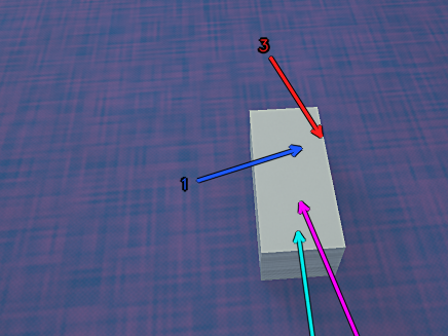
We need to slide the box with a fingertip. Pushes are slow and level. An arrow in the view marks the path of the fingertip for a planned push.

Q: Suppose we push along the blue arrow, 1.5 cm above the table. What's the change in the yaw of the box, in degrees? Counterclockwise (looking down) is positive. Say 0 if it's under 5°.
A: -46
